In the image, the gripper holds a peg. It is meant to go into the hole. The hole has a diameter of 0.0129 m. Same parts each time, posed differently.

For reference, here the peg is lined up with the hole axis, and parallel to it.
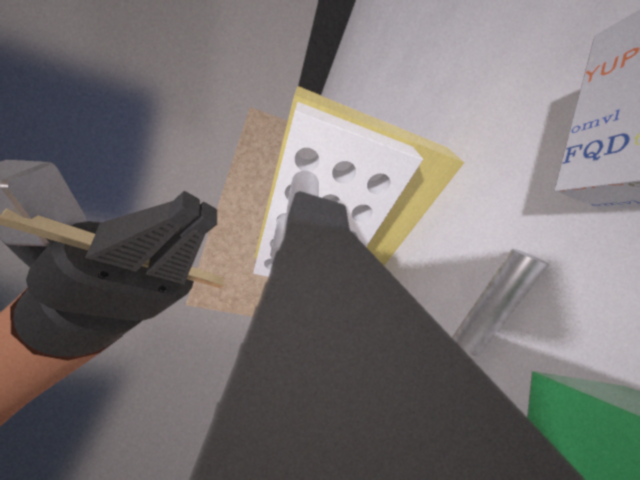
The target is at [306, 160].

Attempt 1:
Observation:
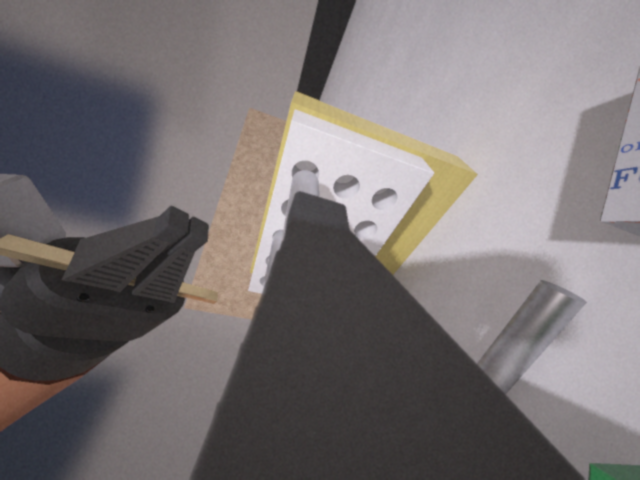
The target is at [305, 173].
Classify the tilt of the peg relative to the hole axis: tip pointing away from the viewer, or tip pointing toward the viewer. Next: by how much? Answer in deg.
0.0°
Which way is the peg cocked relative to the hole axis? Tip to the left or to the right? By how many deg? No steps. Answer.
0.1° right
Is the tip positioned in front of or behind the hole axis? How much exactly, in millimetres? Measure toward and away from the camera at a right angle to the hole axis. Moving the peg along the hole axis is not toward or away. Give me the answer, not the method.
0.1 mm behind
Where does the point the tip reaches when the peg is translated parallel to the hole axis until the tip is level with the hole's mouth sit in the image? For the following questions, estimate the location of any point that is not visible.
[306, 174]
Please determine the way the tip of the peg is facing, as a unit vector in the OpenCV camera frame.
[-0.01, -0.66, 0.75]

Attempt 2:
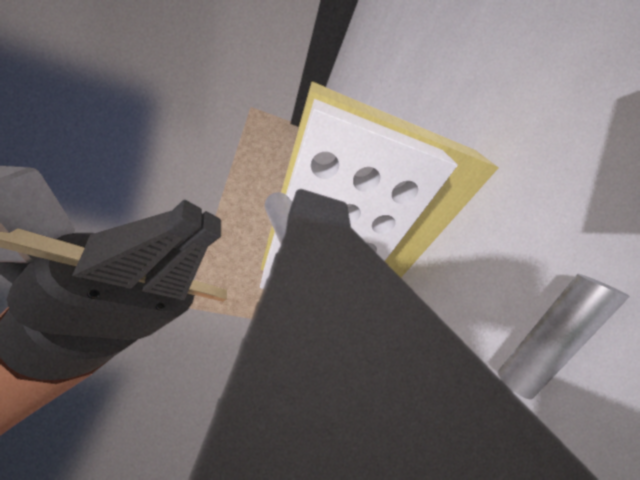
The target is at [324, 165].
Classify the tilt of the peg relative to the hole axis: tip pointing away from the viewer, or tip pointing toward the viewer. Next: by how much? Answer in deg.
15.8° away
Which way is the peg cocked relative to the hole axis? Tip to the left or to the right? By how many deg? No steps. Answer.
17.0° left
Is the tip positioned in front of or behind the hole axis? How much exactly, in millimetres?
16.2 mm behind
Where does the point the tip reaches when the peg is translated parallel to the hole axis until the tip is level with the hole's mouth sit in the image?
[281, 192]
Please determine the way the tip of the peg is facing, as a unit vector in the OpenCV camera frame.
[-0.33, -0.44, 0.83]

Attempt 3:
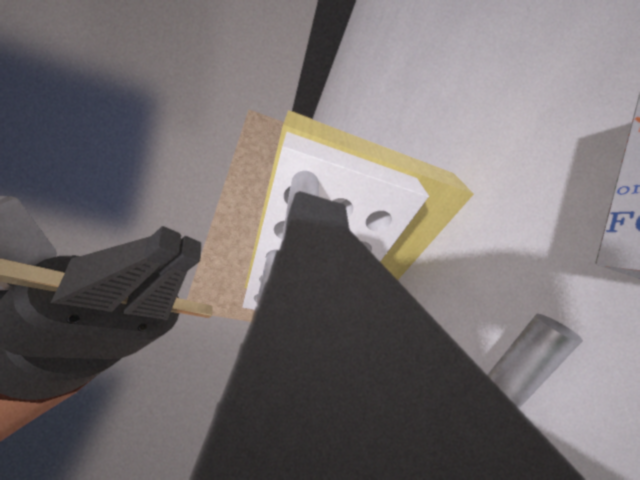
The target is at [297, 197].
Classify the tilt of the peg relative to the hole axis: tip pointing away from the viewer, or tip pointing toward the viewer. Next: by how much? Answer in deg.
0.0°
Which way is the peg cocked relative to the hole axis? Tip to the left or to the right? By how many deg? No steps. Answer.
0.0°
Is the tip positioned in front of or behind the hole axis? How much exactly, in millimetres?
7.4 mm in front
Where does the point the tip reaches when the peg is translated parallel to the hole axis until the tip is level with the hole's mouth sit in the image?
[305, 183]
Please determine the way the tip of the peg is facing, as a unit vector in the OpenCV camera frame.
[-0.01, -0.66, 0.75]
